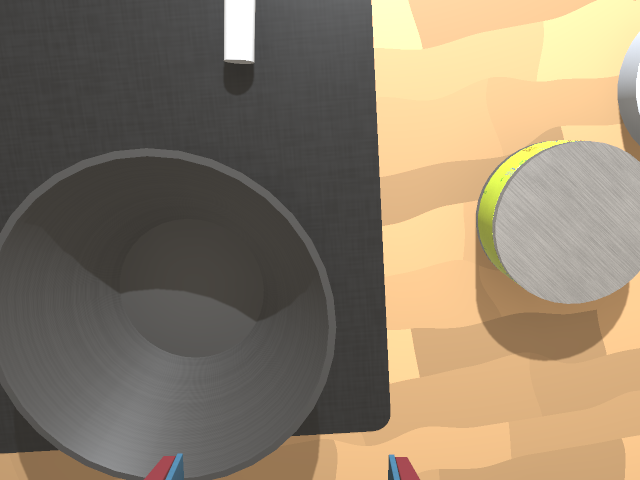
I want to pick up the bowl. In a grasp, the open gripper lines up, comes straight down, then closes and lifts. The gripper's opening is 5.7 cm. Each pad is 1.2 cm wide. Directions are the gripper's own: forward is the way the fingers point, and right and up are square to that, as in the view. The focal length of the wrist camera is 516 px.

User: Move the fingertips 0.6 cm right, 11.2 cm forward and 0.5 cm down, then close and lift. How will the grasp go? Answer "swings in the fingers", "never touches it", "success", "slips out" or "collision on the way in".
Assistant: swings in the fingers

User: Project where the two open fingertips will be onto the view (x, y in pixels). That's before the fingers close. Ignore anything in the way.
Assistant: (255, 337) and (370, 337)
